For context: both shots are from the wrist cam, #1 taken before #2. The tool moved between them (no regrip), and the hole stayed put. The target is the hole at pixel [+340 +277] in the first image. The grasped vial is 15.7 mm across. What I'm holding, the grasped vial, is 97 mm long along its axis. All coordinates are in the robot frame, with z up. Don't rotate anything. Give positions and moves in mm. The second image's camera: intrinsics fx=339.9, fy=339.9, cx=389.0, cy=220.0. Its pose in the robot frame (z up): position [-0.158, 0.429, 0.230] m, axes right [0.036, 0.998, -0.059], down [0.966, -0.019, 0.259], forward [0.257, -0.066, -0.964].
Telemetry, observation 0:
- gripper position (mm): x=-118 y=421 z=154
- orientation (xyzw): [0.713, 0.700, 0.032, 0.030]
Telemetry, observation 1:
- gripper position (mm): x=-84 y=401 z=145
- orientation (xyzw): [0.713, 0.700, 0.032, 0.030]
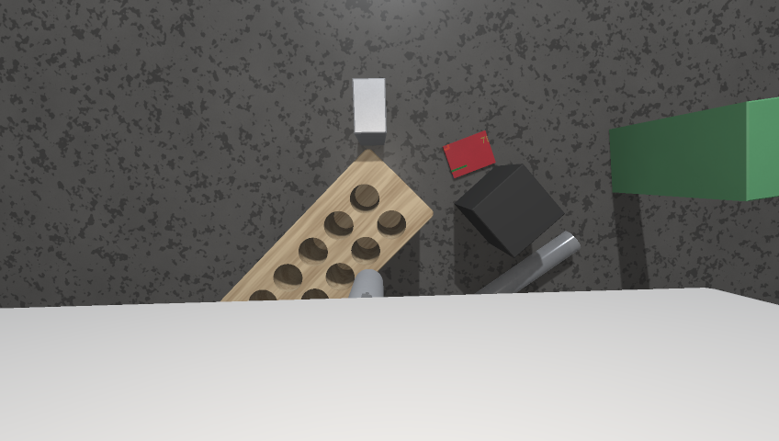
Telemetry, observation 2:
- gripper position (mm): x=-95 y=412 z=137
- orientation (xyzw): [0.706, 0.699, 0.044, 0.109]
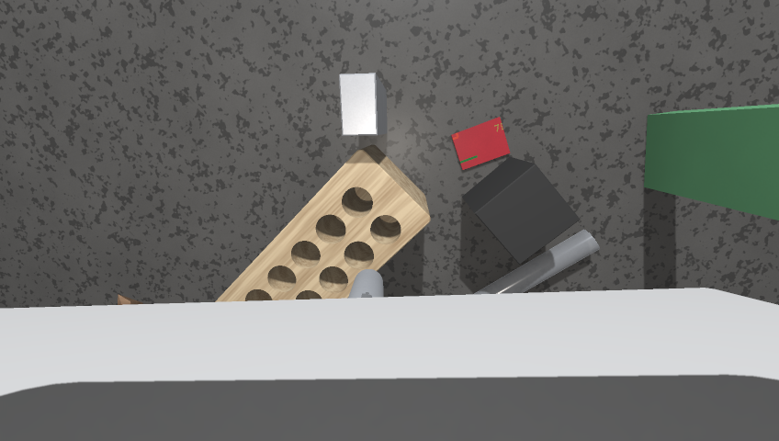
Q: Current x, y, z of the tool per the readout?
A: x=-95 y=412 z=137
